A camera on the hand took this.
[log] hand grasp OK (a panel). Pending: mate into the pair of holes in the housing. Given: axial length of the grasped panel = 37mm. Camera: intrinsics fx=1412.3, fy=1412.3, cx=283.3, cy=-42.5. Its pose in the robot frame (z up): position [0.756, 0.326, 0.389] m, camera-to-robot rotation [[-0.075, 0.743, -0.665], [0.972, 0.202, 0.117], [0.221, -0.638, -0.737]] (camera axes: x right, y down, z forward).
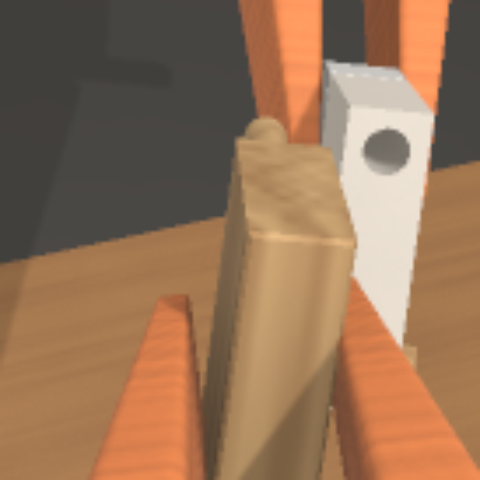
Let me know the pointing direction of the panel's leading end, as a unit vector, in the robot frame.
[-0.82, -0.01, -0.57]
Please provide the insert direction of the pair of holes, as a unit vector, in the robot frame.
[-0.75, 0.00, -0.66]
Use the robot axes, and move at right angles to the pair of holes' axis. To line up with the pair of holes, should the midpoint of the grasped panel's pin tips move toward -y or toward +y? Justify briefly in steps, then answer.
Move to the right ≈ 12.0 mm, along [-0.33, 0.87, 0.37]
Move further from the camera ≈ 7.2 mm, along [0.57, 0.50, -0.65]
y: 12.0 × 0.87 + 7.2 × 0.5 = 14.0 mm
Final answer: +y
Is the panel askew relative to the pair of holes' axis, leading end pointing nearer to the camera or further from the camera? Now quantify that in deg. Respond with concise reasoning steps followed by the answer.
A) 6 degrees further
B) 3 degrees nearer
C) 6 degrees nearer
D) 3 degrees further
If it were straight, the panel would be seen about 20° from end-on
It's seen about 26° from end-on
Its back end leans 26 - 20 = 6° further from the camera, so its leading end points nearer to the camera
Final answer: C
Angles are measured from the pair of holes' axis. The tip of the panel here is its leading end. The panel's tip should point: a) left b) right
a
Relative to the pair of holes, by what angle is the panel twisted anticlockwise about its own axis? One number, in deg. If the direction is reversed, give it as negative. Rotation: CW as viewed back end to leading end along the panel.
0
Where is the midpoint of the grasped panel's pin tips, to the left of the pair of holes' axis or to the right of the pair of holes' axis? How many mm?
12.0 mm left
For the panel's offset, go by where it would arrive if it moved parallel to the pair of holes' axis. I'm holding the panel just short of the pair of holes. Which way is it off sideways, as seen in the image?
Left.
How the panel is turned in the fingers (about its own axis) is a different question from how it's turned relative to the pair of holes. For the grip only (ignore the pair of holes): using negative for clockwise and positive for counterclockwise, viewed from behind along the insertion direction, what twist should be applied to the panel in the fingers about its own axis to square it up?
12°
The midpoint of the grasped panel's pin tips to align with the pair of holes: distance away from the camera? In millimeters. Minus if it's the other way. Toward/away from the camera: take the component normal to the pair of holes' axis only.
7.2
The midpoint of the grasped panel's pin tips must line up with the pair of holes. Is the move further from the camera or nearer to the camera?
further
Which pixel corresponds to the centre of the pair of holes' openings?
[371, 261]
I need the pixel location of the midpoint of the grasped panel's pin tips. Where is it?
[250, 243]
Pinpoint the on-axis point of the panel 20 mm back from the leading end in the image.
[261, 337]
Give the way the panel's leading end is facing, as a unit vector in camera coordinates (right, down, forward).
[-0.08, -0.25, 0.97]
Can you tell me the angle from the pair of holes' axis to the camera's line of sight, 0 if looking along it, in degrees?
22
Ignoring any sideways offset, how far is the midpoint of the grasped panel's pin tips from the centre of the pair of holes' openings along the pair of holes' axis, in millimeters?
2.3 mm
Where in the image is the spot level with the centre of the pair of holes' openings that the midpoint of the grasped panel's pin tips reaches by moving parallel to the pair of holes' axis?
[248, 236]
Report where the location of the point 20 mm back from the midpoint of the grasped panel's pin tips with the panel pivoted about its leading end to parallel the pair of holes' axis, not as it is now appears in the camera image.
[264, 314]
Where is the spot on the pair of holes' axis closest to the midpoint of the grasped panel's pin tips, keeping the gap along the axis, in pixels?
[374, 268]
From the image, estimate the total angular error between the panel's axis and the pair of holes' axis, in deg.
7
